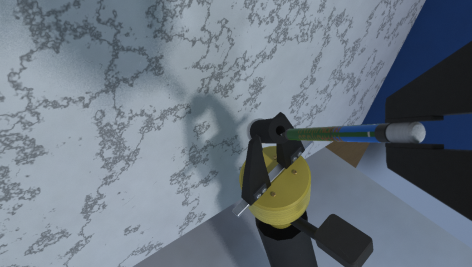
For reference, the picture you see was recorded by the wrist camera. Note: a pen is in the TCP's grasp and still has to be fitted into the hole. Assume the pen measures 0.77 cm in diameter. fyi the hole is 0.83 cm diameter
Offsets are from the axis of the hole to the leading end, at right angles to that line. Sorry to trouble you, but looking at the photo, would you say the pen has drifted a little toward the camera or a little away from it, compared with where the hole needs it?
toward
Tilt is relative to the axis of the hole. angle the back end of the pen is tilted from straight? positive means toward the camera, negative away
+8°
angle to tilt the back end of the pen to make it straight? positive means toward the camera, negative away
-8°
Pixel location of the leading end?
[281, 134]
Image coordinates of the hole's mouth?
[280, 130]
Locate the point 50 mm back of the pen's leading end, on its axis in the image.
[312, 134]
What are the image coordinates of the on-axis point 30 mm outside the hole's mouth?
[300, 129]
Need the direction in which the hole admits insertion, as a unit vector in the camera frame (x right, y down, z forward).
[-0.36, 0.02, 0.93]
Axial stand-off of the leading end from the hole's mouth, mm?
23.3 mm
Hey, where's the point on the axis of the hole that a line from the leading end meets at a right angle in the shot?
[295, 129]
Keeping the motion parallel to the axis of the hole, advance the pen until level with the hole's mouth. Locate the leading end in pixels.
[266, 134]
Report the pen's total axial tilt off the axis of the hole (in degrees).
8°
